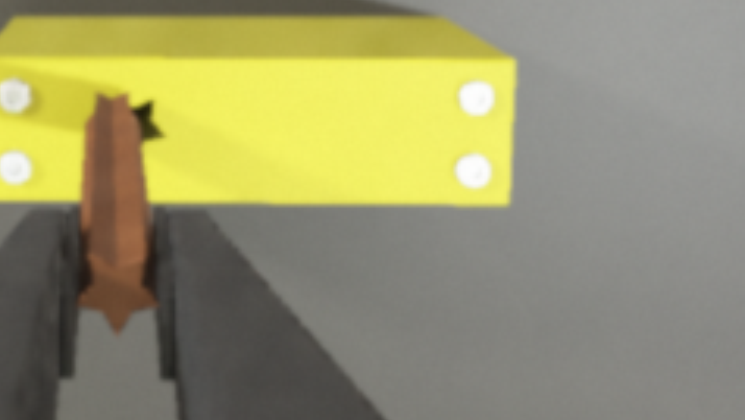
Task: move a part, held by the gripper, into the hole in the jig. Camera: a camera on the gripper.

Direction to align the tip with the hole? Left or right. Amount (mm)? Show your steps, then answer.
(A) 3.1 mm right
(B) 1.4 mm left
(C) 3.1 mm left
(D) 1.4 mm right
Tip at (112, 113), hole at (133, 126)
Gap along the axis ≈ 1.8 mm
Pushed straight in, it lands at (112, 111)
Its miss has a component of 21.2 px left
Scale that way ≈ 6.88 px/mm
Offset = 21.2 / 6.88 = 3.1 mm
Final answer: A

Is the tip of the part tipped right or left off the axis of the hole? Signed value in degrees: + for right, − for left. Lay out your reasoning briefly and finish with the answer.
Tip at (112, 113)
50 mm back along its center line: (114, 203)
If it were straight, that would be at (92, 201)
The difference has a component of 22.1 px right
At about 9.3 px/mm, that's 22.1 / 9.3 = 2.4 mm
Its rear end leans asin(2.4 / 50) = 3° that way, so its tip points left
Final answer: -3

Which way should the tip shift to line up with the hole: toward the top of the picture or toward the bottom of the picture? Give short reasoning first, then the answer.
Tip at (112, 113), hole at (133, 126)
Gap along the axis ≈ 1.8 mm
Pushed straight in, it lands at (112, 111)
Its miss has a component of 15.0 px toward the top of the picture
Scale that way ≈ 6.76 px/mm
Offset = 15.0 / 6.76 = 2.2 mm
Final answer: Down

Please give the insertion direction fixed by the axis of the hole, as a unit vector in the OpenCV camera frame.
[0.05, -0.16, 0.99]

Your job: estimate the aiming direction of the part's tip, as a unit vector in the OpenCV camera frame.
[0.00, -0.17, 0.99]
